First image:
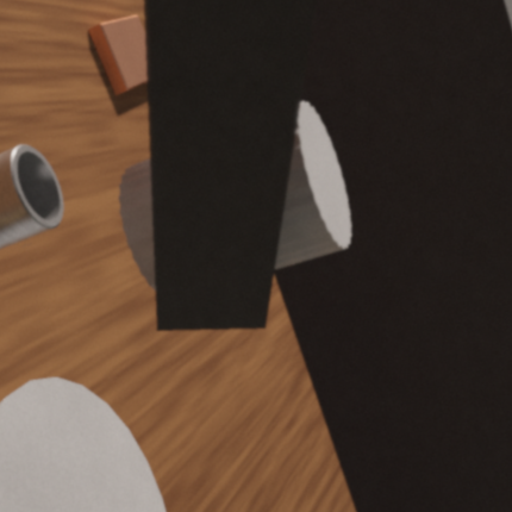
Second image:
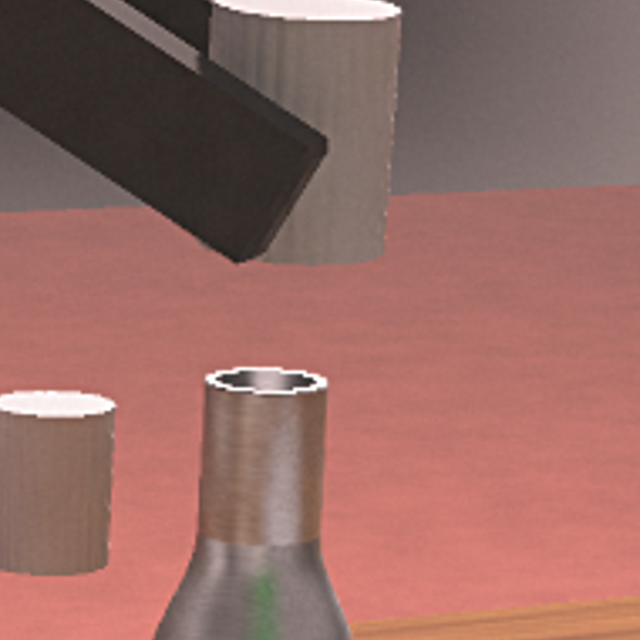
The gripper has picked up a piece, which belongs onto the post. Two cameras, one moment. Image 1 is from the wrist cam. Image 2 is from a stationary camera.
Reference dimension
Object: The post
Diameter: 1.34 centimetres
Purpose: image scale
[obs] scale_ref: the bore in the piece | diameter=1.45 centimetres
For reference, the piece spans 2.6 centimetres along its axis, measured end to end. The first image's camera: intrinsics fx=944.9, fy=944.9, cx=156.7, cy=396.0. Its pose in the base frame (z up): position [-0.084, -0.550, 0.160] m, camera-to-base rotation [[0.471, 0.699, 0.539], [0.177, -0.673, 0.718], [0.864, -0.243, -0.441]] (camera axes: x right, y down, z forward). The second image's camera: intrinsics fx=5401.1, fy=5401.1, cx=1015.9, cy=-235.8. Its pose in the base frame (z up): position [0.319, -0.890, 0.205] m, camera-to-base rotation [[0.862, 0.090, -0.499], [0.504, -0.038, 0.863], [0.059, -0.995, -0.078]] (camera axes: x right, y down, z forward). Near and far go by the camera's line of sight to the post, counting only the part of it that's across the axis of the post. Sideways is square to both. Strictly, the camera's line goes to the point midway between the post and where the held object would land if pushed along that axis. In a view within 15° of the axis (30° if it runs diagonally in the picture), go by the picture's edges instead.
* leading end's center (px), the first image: (154, 232)
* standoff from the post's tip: 17.1 mm
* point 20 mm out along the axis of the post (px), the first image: (151, 138)

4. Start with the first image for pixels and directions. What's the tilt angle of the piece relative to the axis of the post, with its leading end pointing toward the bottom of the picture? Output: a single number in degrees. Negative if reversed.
-1.8

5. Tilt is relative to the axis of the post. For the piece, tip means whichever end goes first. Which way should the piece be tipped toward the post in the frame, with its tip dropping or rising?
dropping
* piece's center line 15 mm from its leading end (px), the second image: (300, 106)
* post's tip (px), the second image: (266, 380)

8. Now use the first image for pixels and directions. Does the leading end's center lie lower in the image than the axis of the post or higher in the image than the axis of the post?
lower

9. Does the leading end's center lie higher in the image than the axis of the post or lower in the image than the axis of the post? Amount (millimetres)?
12.4 mm lower
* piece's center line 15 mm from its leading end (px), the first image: (250, 200)
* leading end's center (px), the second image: (290, 246)
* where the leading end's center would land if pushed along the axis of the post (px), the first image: (56, 268)
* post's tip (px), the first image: (39, 186)
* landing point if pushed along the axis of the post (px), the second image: (283, 405)

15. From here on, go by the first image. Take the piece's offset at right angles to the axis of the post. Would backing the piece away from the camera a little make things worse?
No

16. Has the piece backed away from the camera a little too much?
No
